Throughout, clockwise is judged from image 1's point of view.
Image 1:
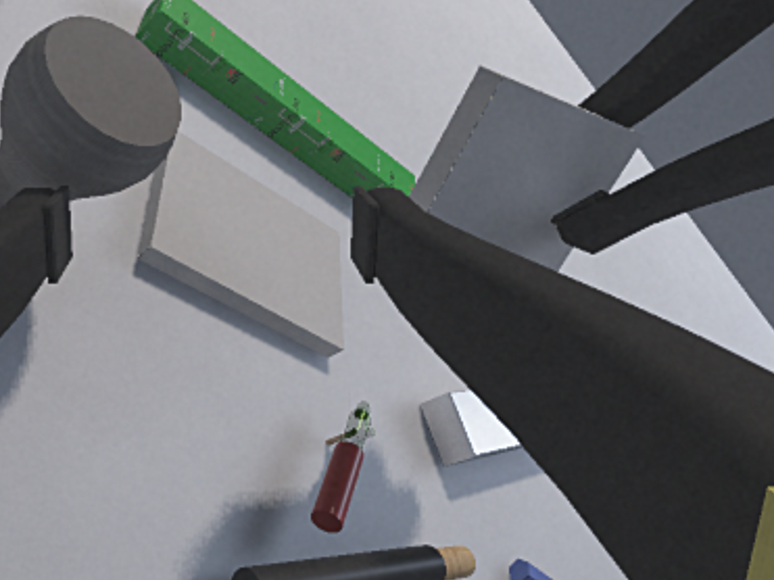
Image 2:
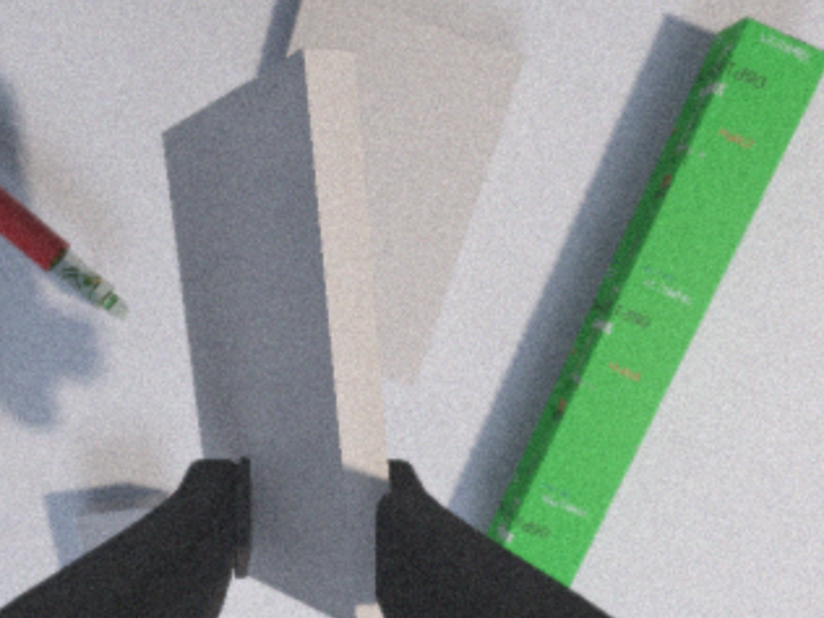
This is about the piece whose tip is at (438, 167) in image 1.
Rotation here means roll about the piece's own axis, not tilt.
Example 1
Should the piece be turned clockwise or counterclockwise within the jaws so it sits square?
Clockwise

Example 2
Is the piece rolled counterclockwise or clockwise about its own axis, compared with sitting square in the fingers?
Counterclockwise
